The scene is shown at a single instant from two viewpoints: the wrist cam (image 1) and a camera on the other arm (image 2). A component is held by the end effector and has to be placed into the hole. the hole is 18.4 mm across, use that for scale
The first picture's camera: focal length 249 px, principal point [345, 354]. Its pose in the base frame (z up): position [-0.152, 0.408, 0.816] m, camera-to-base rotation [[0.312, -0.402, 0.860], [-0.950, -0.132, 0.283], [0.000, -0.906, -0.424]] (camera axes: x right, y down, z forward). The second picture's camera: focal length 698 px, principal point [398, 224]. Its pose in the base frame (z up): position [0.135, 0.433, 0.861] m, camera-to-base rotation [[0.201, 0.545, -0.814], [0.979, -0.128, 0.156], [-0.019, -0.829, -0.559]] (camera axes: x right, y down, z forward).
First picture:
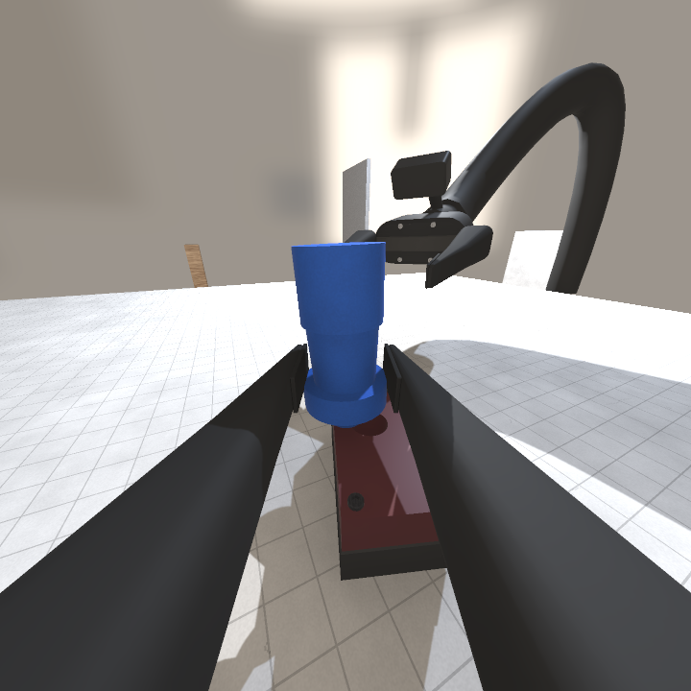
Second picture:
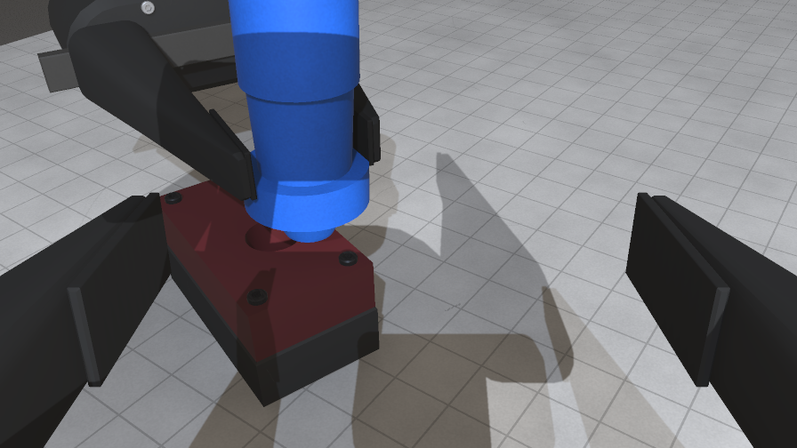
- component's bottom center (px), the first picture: [346, 417]
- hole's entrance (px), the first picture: [369, 422]
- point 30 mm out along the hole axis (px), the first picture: [371, 369]
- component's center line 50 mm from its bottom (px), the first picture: [342, 323]
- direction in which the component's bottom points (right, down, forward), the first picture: [0.04, 0.90, 0.43]
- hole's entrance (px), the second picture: [273, 234]
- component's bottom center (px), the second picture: [309, 228]
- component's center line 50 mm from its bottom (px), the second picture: [299, 82]
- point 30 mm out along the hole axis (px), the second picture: [261, 152]
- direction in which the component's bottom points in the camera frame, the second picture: [-0.01, 0.84, 0.54]
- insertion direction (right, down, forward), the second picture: [0.02, 0.83, 0.56]
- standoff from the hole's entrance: 0 mm
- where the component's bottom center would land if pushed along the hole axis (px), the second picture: [309, 229]
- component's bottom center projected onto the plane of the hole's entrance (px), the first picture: [346, 417]
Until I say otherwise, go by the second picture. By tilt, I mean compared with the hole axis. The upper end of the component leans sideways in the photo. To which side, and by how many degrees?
Right, 2°
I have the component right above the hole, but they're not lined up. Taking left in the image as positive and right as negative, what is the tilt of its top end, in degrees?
-2°
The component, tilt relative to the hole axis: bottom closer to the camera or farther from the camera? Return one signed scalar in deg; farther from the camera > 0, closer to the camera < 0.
-1
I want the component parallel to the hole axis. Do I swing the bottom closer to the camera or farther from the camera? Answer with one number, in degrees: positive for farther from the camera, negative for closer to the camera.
1
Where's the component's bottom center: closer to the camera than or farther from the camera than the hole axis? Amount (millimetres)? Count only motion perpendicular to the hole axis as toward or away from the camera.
0 mm
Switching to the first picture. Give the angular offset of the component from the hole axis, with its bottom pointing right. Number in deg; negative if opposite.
2
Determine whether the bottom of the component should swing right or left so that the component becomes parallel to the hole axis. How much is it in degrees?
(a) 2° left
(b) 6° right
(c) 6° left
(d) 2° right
a
